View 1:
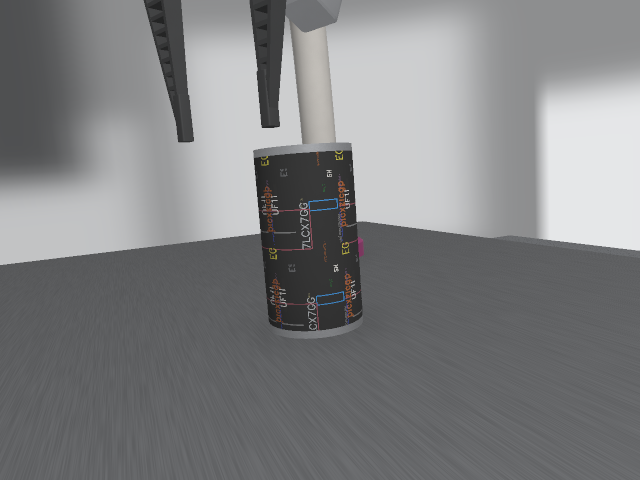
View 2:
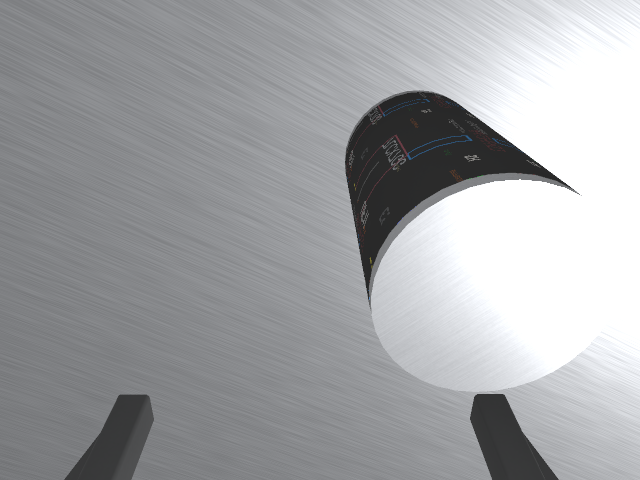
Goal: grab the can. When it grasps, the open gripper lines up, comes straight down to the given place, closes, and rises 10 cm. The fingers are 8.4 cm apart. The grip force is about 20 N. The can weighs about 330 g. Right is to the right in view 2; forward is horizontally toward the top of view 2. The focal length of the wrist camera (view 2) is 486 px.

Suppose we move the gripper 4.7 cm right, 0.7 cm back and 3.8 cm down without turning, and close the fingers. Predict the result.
It slips out as the fingers close.

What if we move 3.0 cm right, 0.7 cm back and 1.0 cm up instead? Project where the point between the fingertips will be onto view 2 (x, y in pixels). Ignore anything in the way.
(433, 455)

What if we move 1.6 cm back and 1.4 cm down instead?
(313, 410)

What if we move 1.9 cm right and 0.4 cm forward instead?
(385, 393)

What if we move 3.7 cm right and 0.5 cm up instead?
(459, 421)

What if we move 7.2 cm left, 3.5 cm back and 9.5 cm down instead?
(159, 310)

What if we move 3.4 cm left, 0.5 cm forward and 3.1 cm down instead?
(204, 321)

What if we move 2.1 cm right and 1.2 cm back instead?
(390, 439)
